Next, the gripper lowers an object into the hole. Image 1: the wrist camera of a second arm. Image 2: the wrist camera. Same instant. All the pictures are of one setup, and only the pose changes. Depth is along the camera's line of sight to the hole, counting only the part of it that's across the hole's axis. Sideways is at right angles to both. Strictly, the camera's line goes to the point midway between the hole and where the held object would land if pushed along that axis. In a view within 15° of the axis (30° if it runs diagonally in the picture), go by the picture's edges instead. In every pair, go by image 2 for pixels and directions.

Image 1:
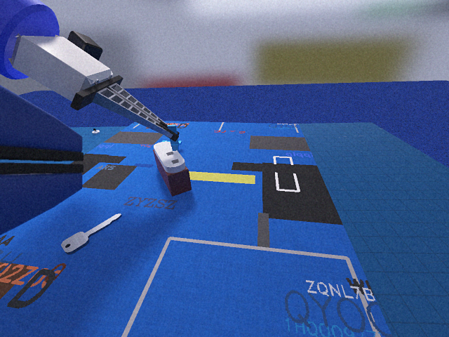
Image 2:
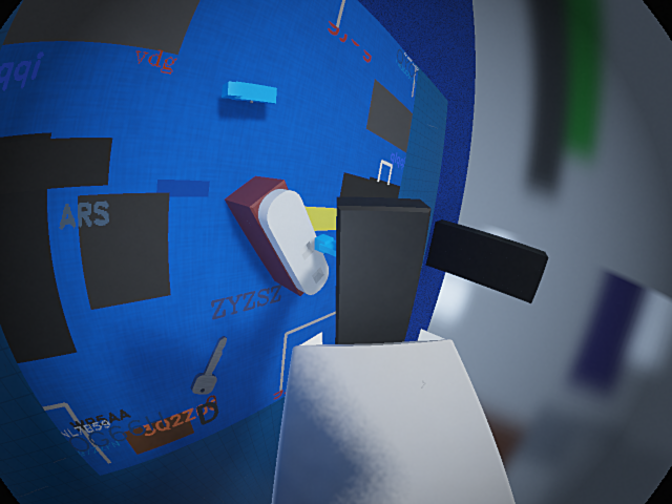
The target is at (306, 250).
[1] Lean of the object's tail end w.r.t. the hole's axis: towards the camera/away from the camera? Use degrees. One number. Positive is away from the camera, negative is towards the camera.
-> +2

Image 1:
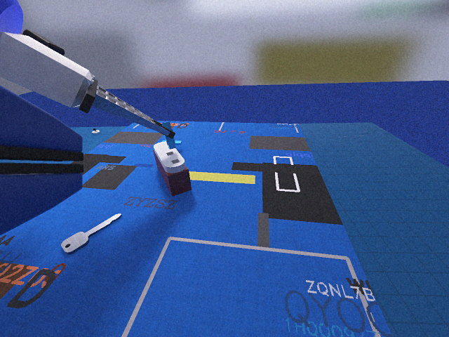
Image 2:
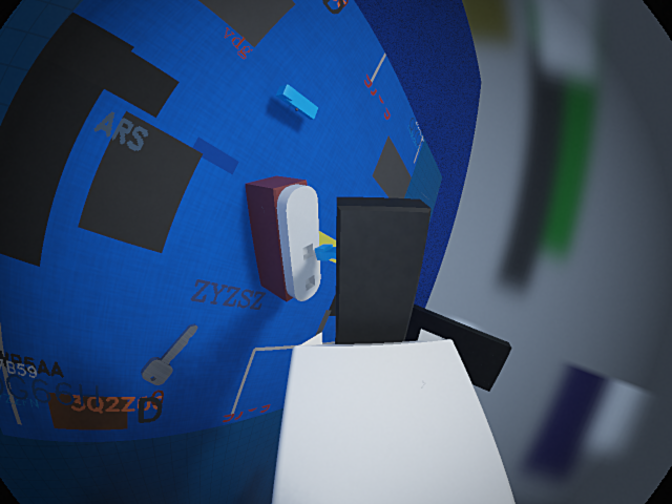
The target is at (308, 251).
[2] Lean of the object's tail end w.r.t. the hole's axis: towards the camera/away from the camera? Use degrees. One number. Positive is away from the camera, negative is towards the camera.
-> -11

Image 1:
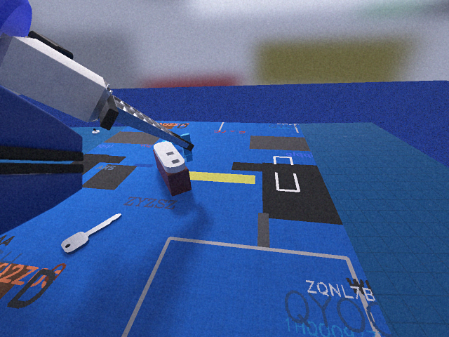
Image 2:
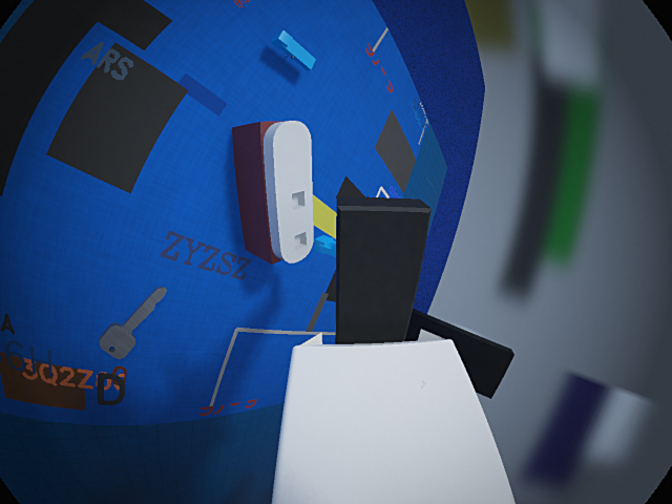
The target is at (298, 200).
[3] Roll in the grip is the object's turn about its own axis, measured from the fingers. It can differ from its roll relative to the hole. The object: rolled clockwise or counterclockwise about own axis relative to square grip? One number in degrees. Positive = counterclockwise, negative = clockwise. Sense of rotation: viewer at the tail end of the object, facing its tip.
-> +1
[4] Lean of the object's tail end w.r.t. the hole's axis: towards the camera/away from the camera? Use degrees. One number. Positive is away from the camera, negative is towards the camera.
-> 0

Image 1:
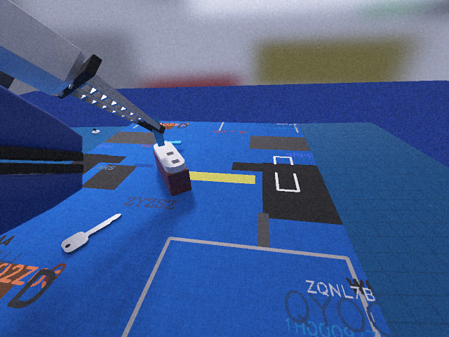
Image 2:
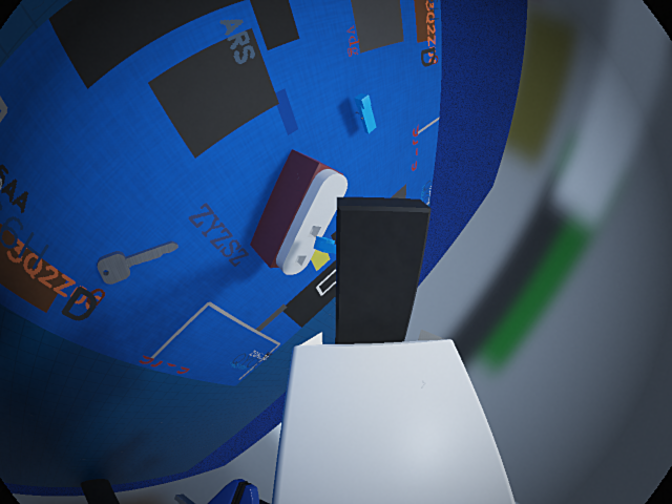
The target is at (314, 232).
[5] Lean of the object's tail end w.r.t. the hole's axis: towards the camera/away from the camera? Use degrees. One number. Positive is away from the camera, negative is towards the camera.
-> -7
